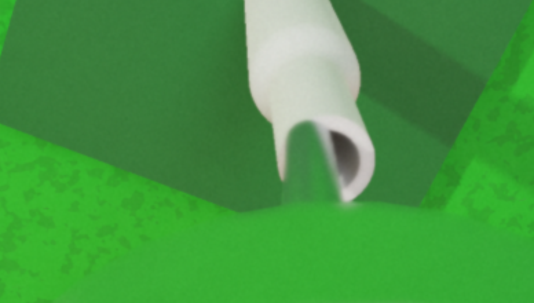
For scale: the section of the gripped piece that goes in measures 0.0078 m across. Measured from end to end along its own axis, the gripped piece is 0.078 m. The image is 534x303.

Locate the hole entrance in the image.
x=326, y=162
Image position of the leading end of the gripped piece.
x=308, y=142
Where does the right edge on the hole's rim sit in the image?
x=360, y=154
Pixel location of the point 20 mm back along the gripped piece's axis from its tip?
x=313, y=206
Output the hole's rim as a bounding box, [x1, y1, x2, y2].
[292, 129, 360, 194]
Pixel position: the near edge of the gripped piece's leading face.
x=303, y=120
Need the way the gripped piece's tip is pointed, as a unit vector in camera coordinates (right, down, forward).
[-0.07, -0.52, 0.85]
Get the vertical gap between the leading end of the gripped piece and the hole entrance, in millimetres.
0.3
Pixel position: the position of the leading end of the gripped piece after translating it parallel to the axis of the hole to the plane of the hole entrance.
x=308, y=141
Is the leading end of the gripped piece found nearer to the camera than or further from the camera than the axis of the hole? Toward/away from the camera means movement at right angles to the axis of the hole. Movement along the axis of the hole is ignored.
nearer
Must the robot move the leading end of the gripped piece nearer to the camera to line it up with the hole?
no
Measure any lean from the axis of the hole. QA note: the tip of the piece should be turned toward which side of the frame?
Left
